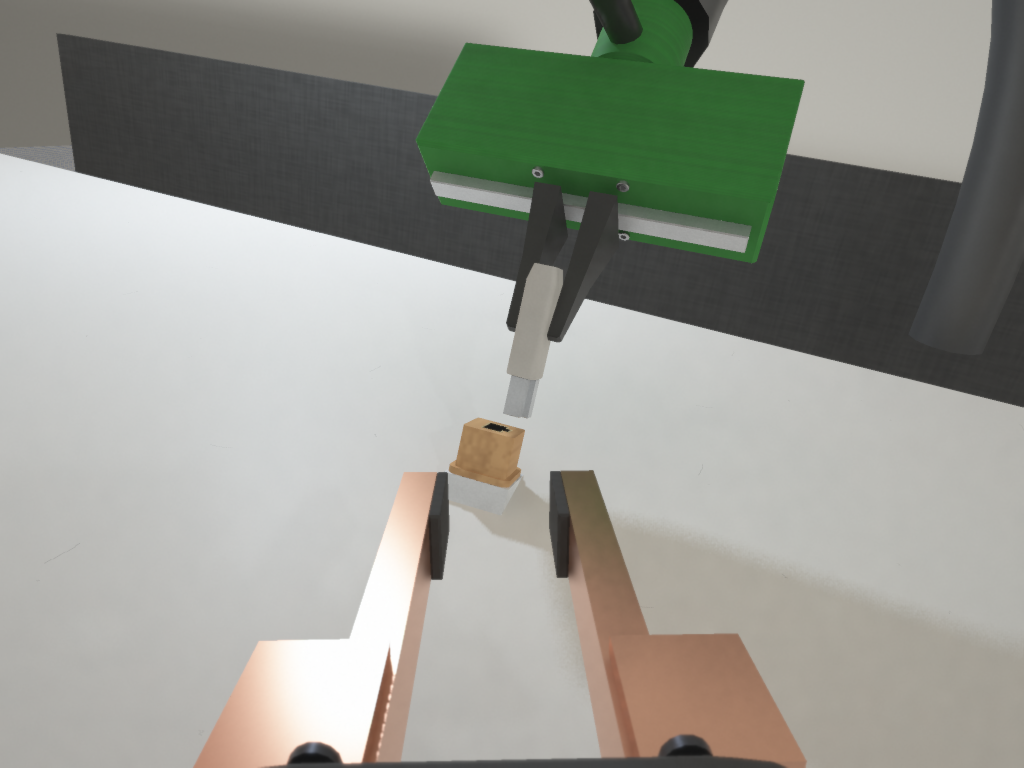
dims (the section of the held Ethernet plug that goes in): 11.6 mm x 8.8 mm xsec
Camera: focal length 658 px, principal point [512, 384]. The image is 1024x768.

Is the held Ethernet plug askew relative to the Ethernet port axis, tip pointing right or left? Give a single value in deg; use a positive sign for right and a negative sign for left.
0
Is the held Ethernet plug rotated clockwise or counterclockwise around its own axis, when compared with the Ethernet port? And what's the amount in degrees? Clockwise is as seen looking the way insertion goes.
Clockwise, 5°
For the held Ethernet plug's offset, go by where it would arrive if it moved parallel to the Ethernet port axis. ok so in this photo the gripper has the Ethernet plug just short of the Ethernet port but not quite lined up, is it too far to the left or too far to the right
too far to the right
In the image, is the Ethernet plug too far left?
No
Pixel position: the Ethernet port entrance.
[495, 427]
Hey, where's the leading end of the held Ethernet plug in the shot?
[515, 414]
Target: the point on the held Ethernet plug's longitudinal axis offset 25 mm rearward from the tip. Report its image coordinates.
[530, 350]
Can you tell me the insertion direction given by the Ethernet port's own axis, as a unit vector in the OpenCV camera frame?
[-0.21, 0.97, 0.13]
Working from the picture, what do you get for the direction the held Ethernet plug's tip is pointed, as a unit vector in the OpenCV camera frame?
[-0.21, 0.97, 0.13]
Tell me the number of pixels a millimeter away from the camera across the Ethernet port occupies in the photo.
0.5
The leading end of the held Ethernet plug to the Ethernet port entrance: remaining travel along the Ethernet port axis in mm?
7.1 mm
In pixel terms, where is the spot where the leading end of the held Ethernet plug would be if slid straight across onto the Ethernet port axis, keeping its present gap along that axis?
[499, 409]
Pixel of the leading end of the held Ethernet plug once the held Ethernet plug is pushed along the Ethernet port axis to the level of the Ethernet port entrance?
[511, 432]
